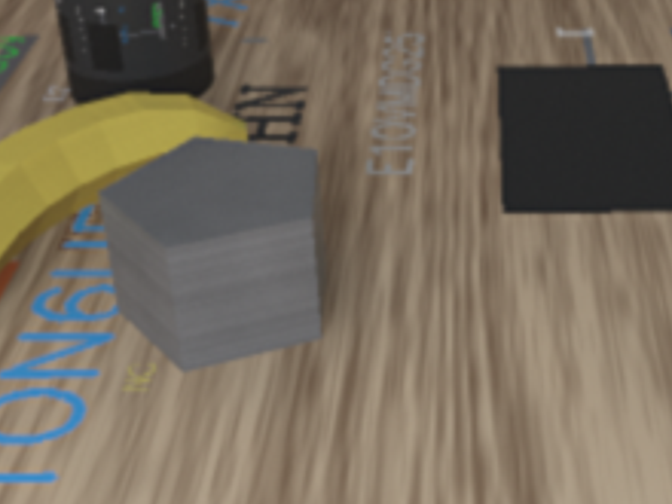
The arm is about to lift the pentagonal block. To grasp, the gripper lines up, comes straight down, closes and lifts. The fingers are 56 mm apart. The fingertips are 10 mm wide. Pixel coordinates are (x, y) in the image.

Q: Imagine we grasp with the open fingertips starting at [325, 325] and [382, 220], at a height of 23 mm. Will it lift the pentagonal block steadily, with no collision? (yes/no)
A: no
